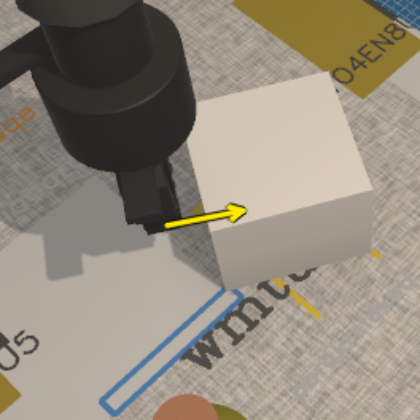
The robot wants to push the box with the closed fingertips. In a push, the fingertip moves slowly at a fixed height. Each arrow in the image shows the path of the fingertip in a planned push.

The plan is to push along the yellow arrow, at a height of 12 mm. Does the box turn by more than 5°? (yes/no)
no
